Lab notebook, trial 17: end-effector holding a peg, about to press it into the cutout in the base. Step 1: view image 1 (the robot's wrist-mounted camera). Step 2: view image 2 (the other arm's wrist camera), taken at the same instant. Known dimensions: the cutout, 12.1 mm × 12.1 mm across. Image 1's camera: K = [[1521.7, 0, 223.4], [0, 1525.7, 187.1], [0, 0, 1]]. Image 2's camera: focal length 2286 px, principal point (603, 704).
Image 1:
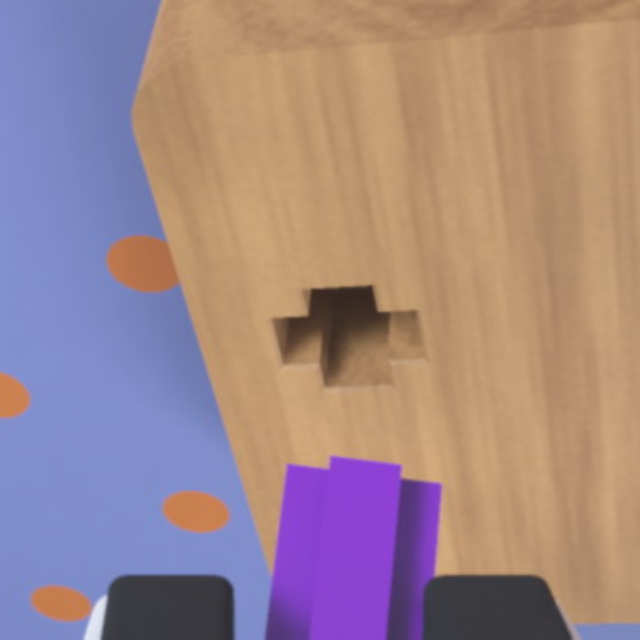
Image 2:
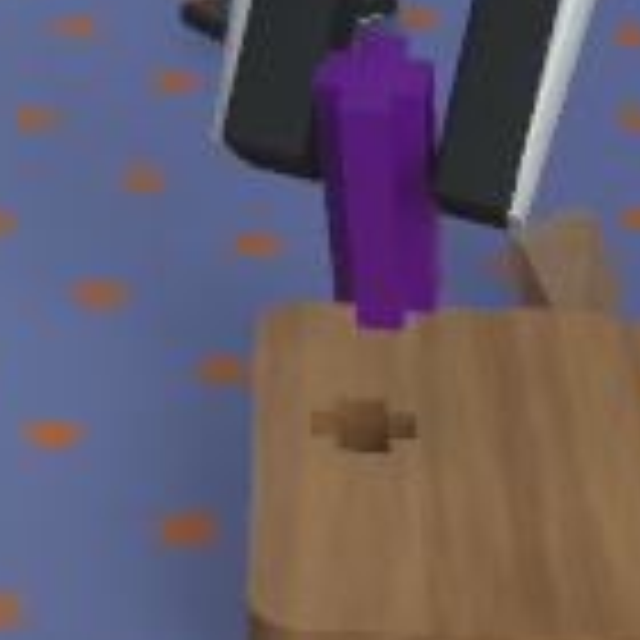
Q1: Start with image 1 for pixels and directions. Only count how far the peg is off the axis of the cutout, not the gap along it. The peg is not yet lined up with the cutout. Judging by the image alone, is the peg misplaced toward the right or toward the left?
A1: Toward the right
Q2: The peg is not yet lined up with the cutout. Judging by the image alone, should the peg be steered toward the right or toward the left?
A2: Toward the left
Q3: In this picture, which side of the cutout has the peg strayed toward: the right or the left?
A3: It has strayed toward the right.
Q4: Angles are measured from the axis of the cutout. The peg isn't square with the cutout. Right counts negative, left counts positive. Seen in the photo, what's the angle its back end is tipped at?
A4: 2°
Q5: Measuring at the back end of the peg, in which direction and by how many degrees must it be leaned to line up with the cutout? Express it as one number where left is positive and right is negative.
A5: -2°
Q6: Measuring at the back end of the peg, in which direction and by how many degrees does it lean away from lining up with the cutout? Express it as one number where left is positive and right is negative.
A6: +2°
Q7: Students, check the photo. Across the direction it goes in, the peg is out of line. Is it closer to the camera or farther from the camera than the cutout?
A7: Closer
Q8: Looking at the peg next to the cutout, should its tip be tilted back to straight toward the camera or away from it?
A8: Its tip should be tilted back away from the camera.
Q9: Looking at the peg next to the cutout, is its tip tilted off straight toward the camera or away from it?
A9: Its tip is tilted off toward the camera.
